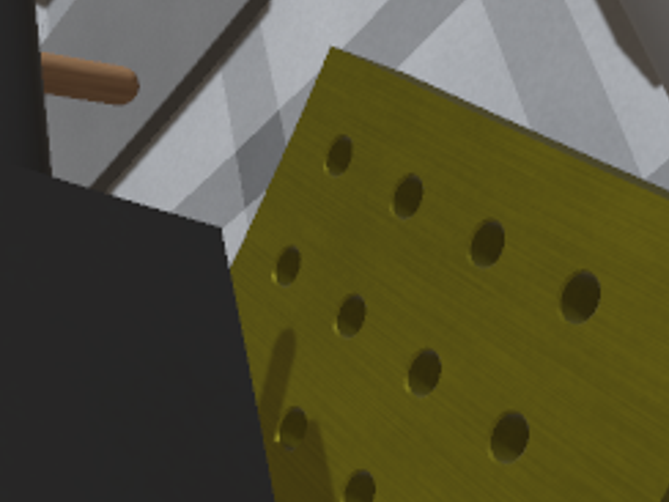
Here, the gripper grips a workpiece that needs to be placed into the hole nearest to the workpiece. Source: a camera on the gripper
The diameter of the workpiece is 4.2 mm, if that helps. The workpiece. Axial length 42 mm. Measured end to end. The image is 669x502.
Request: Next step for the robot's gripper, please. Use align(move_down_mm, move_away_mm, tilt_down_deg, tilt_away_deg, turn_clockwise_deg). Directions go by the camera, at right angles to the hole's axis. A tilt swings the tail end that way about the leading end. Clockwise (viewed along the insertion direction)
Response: align(0.1, -1.3, -8, 4, 0)
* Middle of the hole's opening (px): (337, 156)
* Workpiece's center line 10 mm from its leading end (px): (52, 74)
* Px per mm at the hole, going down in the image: 8.9
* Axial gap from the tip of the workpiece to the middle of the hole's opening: 2.7 cm
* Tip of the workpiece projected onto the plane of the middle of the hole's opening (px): (331, 153)
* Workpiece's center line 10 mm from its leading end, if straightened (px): (53, 59)
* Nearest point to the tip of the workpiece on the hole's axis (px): (141, 91)
